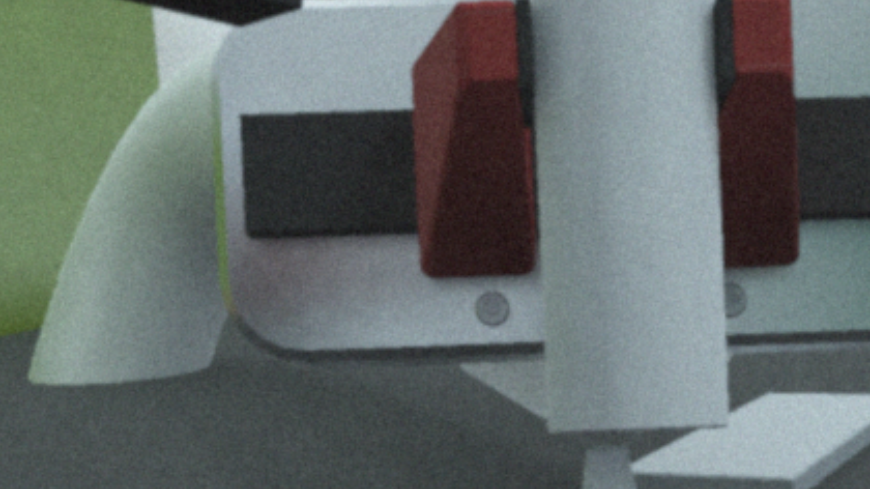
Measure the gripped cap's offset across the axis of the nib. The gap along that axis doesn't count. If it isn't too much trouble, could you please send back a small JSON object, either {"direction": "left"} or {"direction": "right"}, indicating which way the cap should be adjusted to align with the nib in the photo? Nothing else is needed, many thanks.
{"direction": "left"}
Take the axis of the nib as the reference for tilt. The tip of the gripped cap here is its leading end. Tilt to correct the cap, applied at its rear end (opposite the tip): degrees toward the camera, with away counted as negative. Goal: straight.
9.8°
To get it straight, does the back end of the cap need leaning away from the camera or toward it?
Toward the camera
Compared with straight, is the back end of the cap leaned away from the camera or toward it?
Away from the camera
